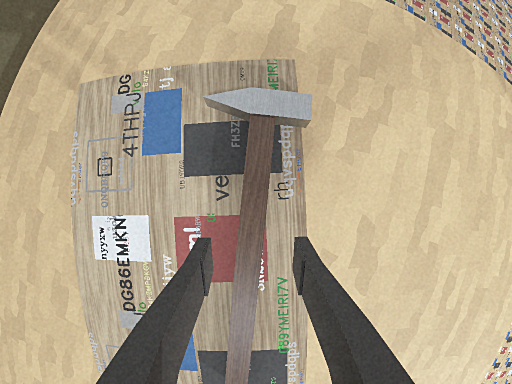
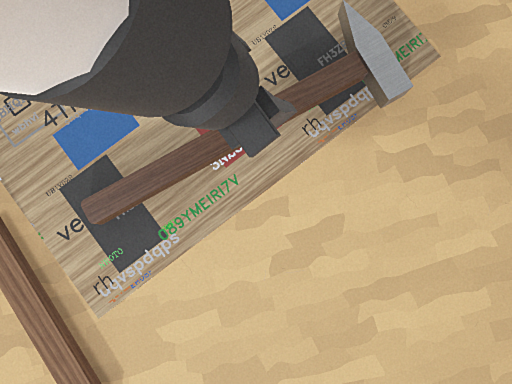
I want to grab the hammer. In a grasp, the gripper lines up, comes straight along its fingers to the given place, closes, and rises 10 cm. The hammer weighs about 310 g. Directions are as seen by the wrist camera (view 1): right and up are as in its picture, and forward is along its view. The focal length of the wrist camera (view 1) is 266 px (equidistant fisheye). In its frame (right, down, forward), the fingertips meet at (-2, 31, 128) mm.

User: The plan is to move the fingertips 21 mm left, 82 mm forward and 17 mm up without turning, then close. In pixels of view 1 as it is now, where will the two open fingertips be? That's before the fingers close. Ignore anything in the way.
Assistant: (202, 209) and (252, 209)

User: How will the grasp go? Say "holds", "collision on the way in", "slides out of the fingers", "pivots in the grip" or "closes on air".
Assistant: collision on the way in

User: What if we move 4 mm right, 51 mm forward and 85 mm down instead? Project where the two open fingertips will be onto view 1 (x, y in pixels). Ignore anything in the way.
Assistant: (233, 344) and (285, 343)

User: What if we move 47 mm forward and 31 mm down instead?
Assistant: (224, 281) and (282, 281)

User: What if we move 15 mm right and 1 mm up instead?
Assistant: (241, 251) and (321, 250)

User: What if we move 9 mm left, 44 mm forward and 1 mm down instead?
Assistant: (210, 240) and (270, 240)
